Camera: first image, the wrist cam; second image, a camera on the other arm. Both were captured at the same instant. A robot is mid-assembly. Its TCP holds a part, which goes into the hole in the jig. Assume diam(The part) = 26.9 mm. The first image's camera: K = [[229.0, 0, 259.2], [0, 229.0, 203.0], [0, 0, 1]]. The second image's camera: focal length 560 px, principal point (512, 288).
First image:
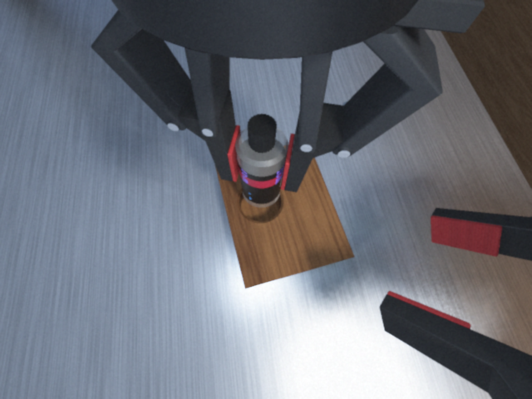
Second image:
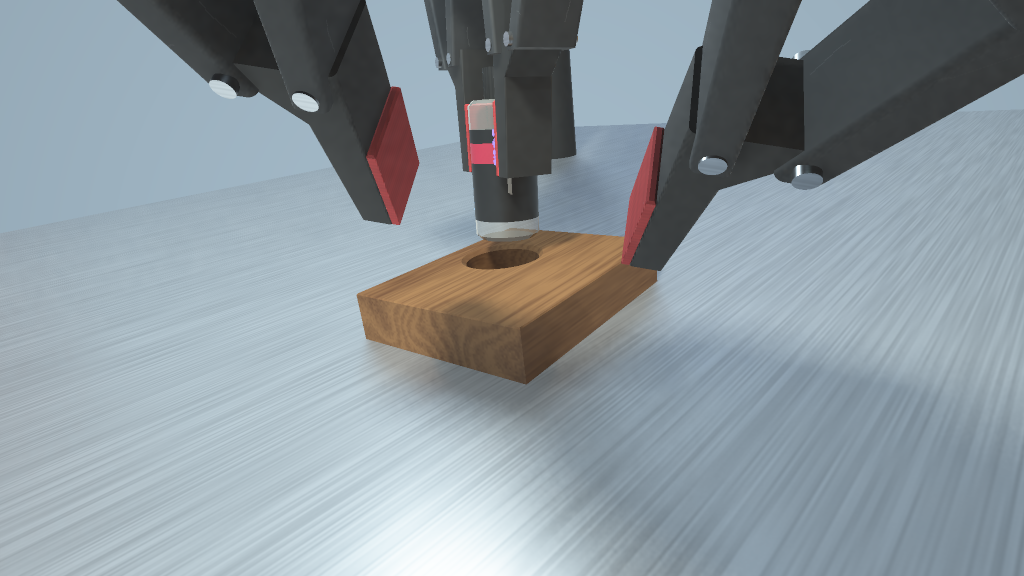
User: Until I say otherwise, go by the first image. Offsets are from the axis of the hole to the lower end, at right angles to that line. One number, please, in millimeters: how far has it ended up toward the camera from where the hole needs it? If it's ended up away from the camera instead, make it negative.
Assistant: -4 mm
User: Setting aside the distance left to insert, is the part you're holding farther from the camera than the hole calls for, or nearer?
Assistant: Farther
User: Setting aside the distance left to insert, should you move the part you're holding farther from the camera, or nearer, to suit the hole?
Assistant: Nearer
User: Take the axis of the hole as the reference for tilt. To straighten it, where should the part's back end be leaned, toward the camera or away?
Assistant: It should be leaned toward the camera.
